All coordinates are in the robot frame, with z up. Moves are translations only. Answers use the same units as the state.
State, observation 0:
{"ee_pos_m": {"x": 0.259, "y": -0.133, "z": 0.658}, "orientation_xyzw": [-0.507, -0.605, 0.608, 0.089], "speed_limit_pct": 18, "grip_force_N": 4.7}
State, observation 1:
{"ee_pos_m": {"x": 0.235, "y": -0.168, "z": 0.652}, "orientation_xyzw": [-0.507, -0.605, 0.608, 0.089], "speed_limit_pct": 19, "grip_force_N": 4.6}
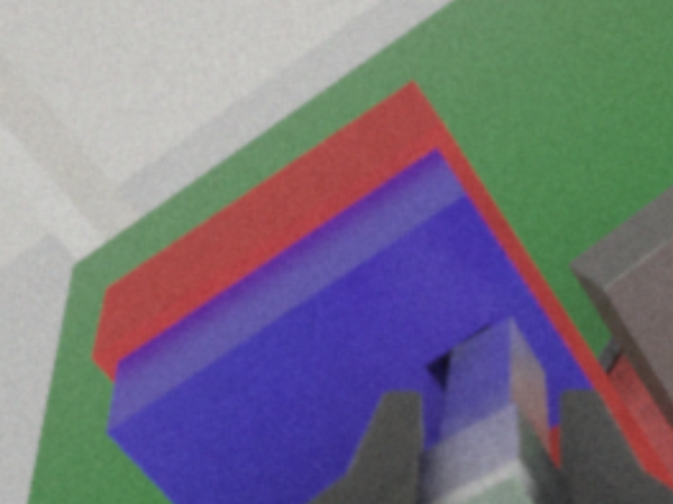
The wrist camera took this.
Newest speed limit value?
19%
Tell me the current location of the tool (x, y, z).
{"x": 0.235, "y": -0.168, "z": 0.652}
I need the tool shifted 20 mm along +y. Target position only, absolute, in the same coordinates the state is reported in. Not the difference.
{"x": 0.235, "y": -0.148, "z": 0.652}
